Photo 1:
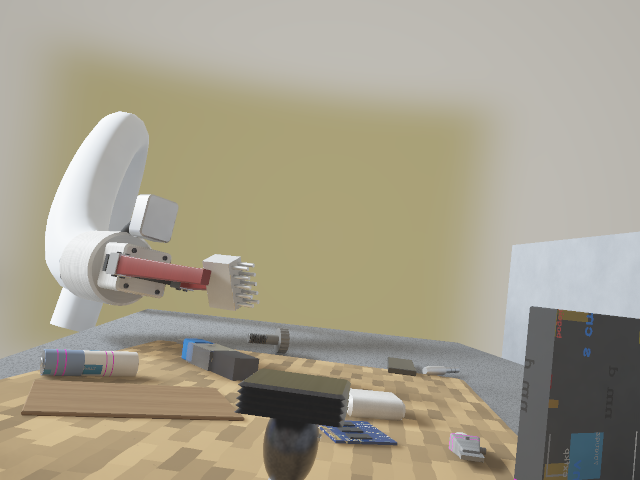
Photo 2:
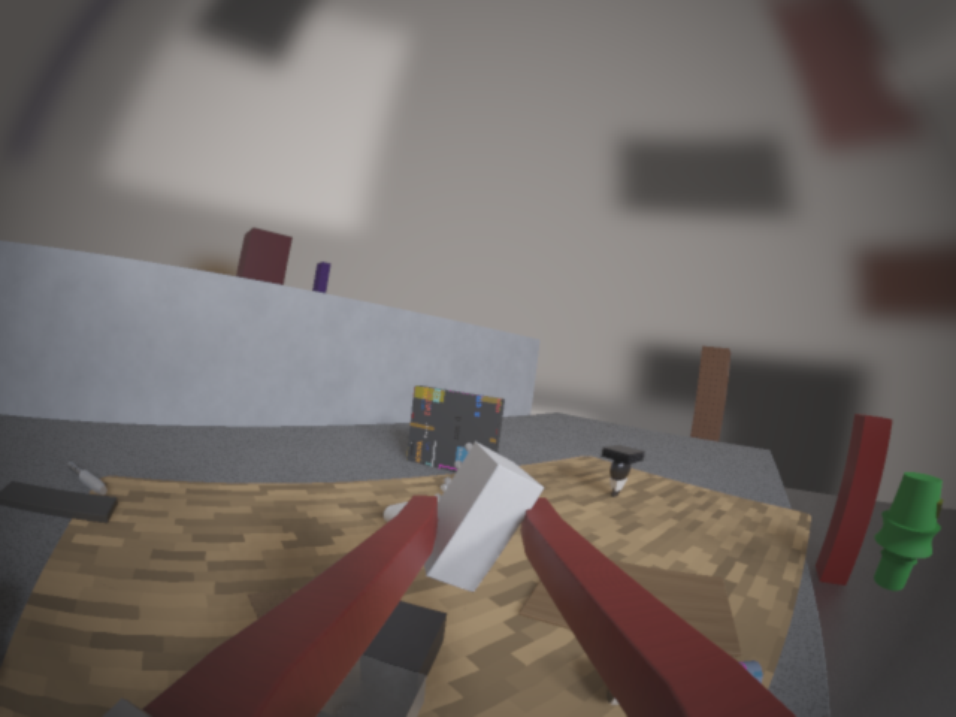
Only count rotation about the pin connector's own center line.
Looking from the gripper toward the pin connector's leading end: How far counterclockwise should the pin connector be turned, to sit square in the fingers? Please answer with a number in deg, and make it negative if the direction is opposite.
+31
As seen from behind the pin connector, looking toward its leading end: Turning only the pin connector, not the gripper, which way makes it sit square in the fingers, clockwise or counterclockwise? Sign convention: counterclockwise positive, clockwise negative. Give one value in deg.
+31
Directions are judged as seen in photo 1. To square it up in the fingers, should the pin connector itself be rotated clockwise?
yes
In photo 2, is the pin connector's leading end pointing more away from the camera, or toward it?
away
